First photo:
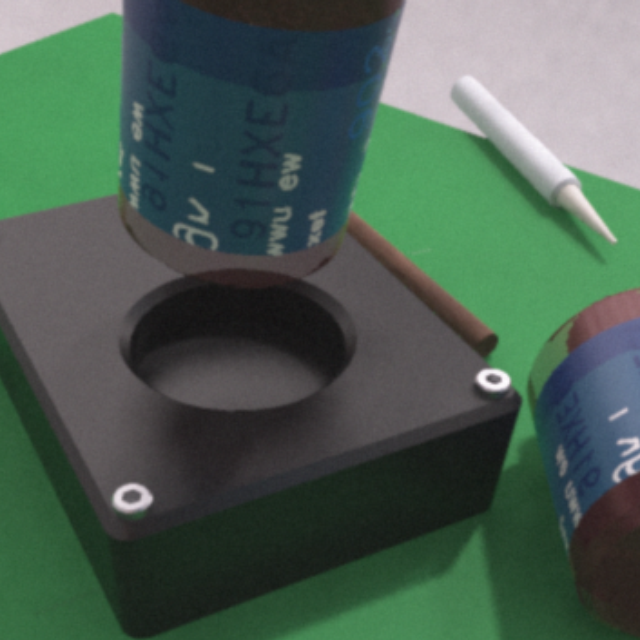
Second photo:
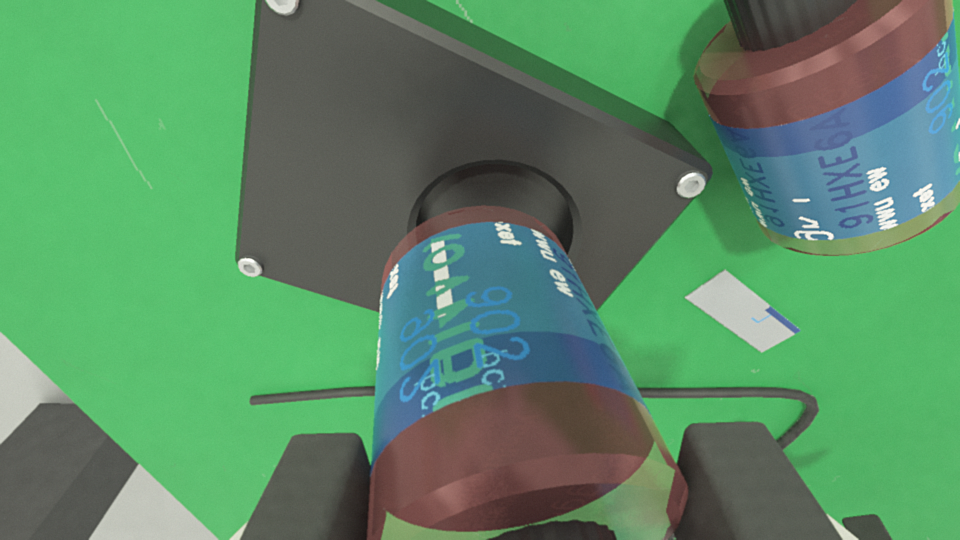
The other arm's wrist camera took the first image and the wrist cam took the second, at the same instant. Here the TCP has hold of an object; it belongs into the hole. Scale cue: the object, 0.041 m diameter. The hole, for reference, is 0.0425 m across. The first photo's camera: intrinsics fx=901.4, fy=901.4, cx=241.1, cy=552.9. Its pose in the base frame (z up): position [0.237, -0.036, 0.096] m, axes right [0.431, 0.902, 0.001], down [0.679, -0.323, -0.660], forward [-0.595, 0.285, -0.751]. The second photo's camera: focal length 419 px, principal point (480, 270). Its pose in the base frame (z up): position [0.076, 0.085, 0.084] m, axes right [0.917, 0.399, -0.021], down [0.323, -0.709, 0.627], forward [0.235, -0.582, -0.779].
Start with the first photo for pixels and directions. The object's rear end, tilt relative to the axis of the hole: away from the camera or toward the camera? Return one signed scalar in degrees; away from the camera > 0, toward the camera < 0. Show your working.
If it were straight, the object would be seen about 61° from end-on
It's seen about 56° from end-on
Its rear end leans 61 - 56 = 5° toward the camera, so its leading end points away from the camera
Answer: -5

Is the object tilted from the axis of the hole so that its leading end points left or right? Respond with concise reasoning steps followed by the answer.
Leading end at (231, 221)
30 mm back along its center line: (255, 52)
If it were straight, that would be at (229, 42)
The difference has a component of 25.4 px right
At about 6.42 px/mm, that's 25.4 / 6.42 = 4.0 mm
Its rear end leans asin(4.0 / 30) = 8° that way, so its leading end points left
Answer: Left

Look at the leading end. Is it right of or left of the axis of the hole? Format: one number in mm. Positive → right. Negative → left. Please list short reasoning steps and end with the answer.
Leading end at (231, 221), hole at (237, 333)
Gap along the axis ≈ 20.3 mm
Pushed straight in, it lands at (232, 317)
Its miss has a component of 5.5 px left
Scale that way ≈ 5.08 px/mm
Offset = 5.5 / 5.08 = 1.1 mm
Answer: -1.1

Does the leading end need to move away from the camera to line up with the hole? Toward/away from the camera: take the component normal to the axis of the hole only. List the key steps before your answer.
The first photo: leading end at (231, 221), hole at (237, 333)
The second photo: leading end at (475, 281), hole at (494, 241)
Let g be the gap along the axis, d the offset away from the first photo's camera, and s the offset to the right in the first photo
s ≈ -1.1 mm
In the first photo it looks 19.7 mm out along the axis: 0.82 g + 0.57 d = 19.7
In the second photo it looks 8.9 mm out along the axis: 0.57 g - 0.63 d - 0.52 s = 8.9
Solving: g = 20.4 mm, d = 5.2 mm
Answer: No
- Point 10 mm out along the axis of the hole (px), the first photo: (237, 288)
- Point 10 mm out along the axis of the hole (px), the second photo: (494, 264)
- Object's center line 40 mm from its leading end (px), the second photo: (512, 451)
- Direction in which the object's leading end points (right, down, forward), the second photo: [-0.15, -0.61, 0.78]
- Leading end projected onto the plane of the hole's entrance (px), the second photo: (478, 231)

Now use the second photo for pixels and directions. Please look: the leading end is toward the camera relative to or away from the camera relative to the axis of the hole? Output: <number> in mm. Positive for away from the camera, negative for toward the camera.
-3.2

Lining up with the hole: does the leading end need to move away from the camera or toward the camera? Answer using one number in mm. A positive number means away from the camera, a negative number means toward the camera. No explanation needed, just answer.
3.2

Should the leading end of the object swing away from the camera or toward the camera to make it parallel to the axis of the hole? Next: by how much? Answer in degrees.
Toward, 1°
